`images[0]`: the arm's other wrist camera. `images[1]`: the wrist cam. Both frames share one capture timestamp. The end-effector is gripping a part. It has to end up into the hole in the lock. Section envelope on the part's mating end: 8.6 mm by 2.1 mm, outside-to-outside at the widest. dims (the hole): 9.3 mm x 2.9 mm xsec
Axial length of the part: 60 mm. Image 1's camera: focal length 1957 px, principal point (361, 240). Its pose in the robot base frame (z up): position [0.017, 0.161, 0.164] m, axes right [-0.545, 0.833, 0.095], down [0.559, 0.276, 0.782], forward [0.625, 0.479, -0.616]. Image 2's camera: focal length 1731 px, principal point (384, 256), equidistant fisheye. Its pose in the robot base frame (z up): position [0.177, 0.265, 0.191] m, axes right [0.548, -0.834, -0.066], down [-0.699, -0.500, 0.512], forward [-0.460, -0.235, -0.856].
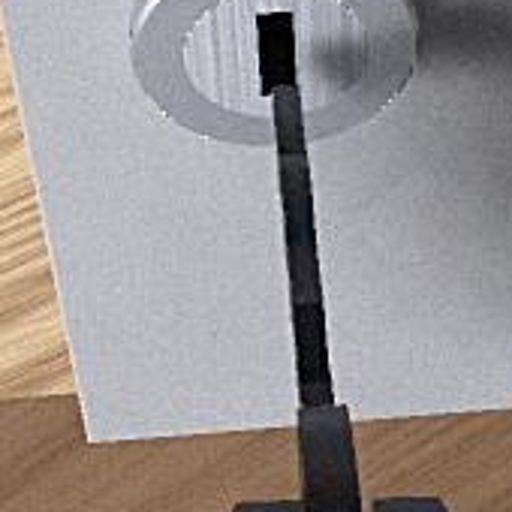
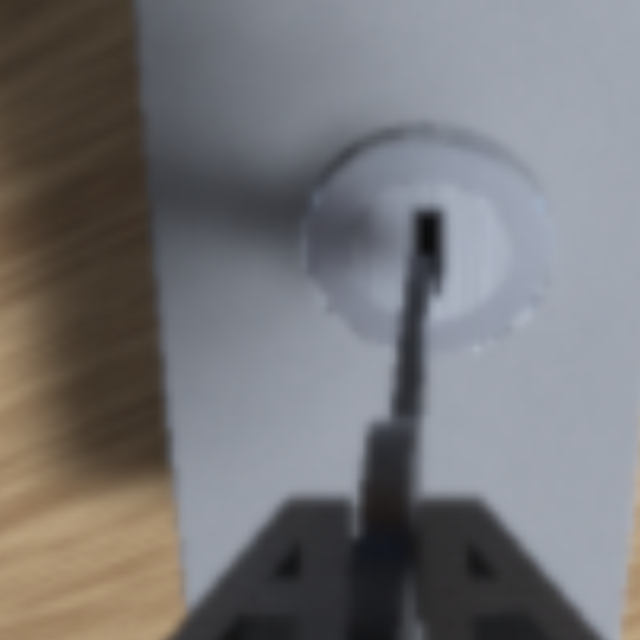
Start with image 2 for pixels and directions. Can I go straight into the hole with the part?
Yes. It's lined up and straight, so push it straight in.
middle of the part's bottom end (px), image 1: (285, 97)
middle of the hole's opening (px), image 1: (276, 54)
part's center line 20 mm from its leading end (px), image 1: (306, 306)
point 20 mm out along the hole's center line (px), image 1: (296, 254)
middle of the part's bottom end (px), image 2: (421, 279)
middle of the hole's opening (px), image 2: (427, 252)
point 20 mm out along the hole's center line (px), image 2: (416, 379)
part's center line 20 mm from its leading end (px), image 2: (408, 412)
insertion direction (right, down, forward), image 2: [0.07, -0.51, 0.86]
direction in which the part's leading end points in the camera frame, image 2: [0.07, -0.51, 0.86]
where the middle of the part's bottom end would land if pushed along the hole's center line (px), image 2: (423, 252)
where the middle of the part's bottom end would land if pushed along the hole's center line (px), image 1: (281, 53)
